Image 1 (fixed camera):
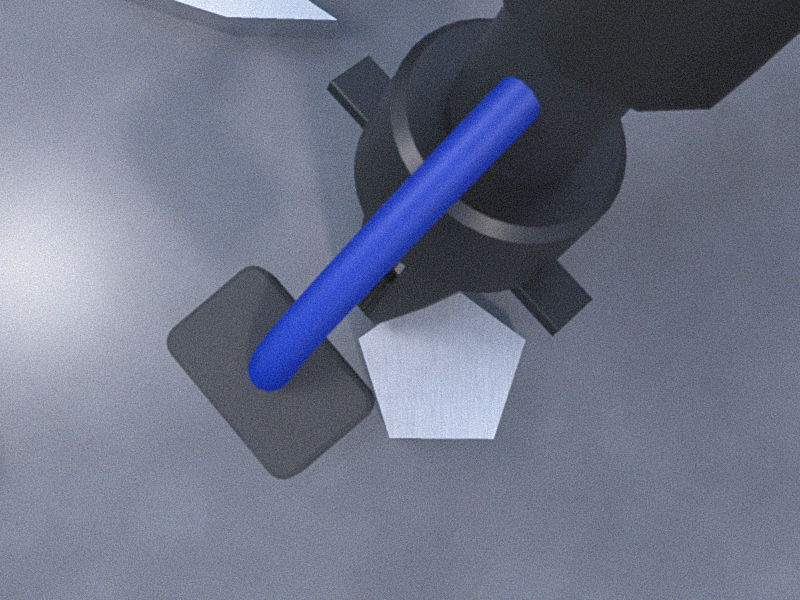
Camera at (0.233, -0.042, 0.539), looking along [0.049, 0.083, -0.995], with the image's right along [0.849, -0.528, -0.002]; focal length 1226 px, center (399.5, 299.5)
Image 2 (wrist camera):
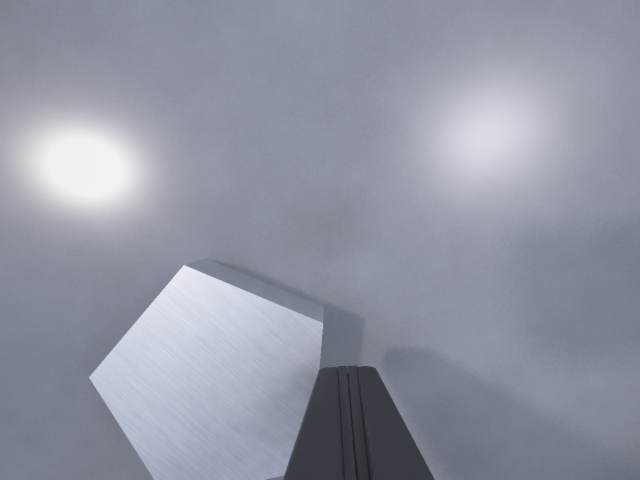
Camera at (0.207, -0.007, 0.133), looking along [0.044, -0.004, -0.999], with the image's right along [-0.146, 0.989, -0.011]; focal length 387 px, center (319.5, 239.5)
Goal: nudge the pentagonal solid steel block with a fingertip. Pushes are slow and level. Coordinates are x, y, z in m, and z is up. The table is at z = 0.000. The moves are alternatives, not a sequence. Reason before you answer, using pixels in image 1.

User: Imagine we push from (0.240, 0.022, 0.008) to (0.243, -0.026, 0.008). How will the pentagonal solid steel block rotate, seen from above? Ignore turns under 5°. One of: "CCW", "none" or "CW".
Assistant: Center of mass: (441, 367)
Path: (338, 286) to (402, 376)
Looking along the push, its line passes 0.015 m right of the center of mass.
Pushing on the right turns it counterclockwise.
Answer: CCW

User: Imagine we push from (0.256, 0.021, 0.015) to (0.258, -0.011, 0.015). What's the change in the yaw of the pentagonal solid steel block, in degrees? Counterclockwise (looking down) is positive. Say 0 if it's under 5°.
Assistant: Center of mass: (441, 367)
Path: (370, 267) to (413, 327)
The line of the push goes through the center of mass.
That leaves almost no lever to turn it.
Answer: 0
